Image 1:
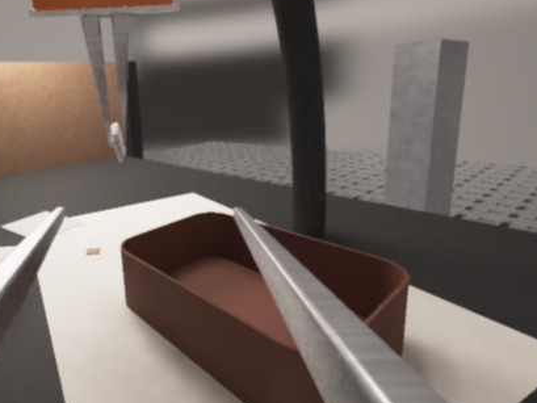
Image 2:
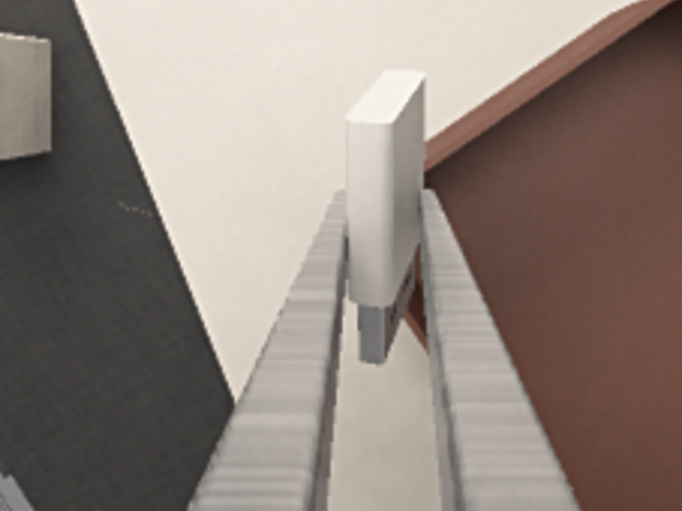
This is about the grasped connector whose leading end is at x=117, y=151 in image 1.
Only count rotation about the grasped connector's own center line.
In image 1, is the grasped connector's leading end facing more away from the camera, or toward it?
toward
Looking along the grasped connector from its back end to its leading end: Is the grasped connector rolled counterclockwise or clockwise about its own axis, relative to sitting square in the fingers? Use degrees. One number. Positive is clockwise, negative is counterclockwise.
14
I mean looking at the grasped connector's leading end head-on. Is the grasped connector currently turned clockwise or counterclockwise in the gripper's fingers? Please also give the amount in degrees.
counterclockwise, 14 degrees
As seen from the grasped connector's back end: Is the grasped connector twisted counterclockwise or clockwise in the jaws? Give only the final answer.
clockwise
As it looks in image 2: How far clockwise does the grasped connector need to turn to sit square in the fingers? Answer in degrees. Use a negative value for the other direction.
-14
